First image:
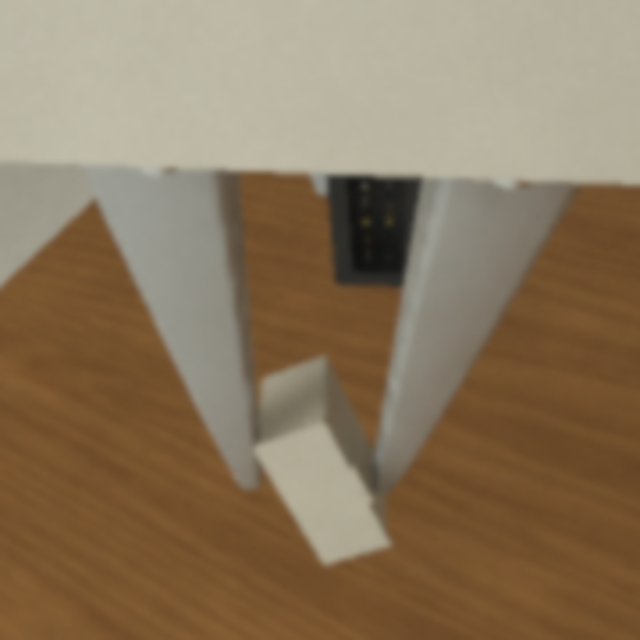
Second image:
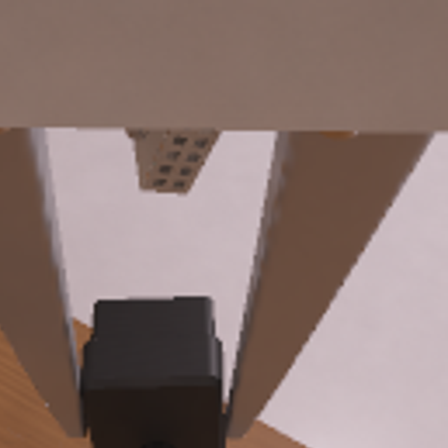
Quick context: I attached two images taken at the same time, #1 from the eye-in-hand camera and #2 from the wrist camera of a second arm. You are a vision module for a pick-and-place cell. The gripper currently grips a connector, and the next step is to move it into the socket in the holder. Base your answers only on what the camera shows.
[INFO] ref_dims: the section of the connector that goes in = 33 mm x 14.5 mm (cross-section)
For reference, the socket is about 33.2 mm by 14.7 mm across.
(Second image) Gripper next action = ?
Tilt the connector's back end 8 deg to the right and 16 deg further from the camera, pivoting on its leading end. Twist it 20 deg clockwise, as seen from its back end. Shift the connector 5.3 mm to the left and 5.5 mm further from the camera. Then push it straight in.
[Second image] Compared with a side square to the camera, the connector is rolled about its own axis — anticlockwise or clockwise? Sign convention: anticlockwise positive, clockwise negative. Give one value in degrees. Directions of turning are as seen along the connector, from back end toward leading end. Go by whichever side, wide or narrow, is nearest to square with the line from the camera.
+25
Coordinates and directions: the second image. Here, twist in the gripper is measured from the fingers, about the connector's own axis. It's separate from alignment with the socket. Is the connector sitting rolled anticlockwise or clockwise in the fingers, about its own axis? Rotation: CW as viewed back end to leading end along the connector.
Anticlockwise
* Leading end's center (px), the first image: (325, 424)
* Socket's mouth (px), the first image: (376, 227)
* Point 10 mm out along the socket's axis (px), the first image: (373, 253)
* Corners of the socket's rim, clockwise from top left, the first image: (346, 175), (404, 176), (404, 274), (352, 272)
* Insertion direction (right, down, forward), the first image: [0.12, -0.82, 0.55]
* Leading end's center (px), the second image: (182, 156)
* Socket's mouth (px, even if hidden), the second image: (159, 365)
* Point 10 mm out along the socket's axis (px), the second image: (160, 333)
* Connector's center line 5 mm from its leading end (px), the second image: (180, 141)
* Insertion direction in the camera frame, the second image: [-0.01, 0.80, -0.60]
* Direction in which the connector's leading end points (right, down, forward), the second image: [0.13, 0.93, -0.35]
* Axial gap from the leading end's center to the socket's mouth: 70.1 mm
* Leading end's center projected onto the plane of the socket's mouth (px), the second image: (183, 350)
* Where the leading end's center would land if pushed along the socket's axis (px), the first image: (355, 211)
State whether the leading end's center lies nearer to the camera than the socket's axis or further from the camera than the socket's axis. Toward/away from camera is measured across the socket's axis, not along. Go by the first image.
Nearer
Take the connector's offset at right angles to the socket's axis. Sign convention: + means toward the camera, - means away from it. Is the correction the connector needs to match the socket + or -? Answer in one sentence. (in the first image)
The correction is -.
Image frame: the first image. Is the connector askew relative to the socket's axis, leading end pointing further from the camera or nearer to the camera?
Further
